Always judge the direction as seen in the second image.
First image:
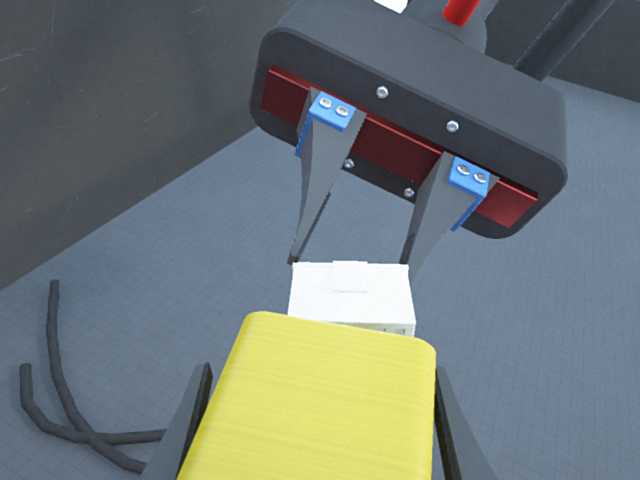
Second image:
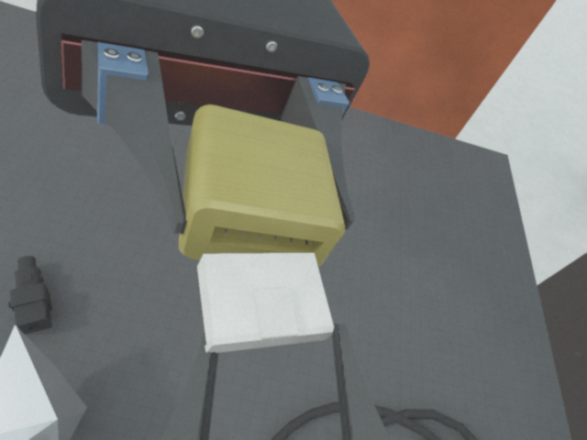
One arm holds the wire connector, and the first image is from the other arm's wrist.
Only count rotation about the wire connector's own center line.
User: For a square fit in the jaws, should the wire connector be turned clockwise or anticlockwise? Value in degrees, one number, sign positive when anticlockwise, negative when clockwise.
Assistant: 21.7
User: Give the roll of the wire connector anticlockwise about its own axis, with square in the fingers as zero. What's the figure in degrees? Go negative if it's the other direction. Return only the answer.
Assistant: -21.7
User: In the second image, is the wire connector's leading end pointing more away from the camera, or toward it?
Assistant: away
